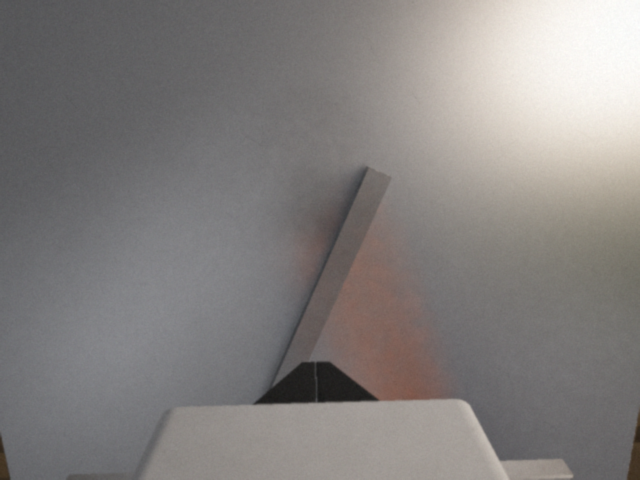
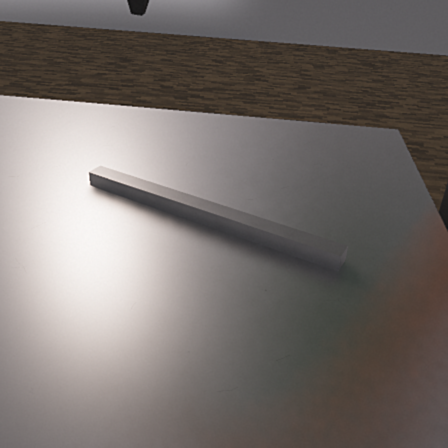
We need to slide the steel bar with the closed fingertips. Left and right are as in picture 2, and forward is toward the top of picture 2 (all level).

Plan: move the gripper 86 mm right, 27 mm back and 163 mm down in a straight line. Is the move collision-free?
No
